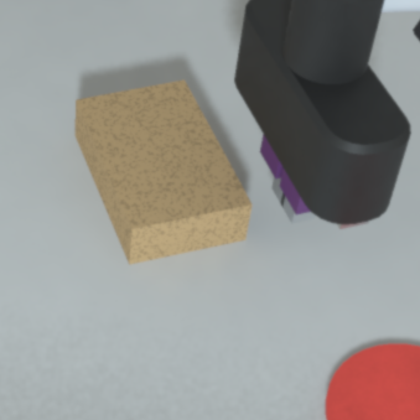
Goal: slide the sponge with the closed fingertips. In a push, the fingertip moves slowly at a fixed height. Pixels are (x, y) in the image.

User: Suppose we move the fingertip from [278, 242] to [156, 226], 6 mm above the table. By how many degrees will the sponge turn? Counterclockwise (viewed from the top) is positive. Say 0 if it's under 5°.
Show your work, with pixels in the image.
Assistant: In the image, it goes mostly left.
The center of mass is at [158, 167]. Projected to the push's height, it's at [157, 178].
The push's line passes below the center of mass.
Pushing left, below the center of mass, turns it clockwise.
Answer: -40
